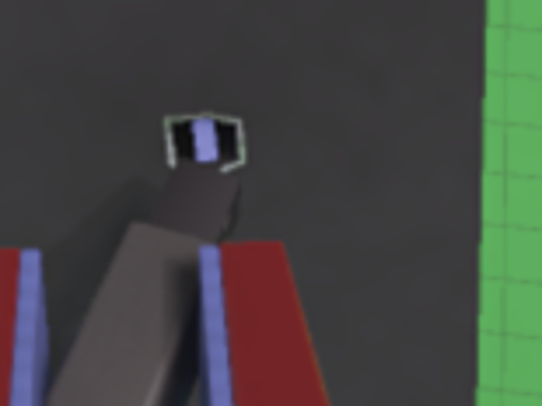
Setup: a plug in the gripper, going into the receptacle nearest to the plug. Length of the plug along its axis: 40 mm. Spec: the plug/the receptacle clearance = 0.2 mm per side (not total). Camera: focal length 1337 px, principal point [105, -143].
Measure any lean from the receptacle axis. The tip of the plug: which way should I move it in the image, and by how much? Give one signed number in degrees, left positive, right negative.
21°

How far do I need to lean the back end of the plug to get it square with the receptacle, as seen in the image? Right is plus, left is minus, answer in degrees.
21°
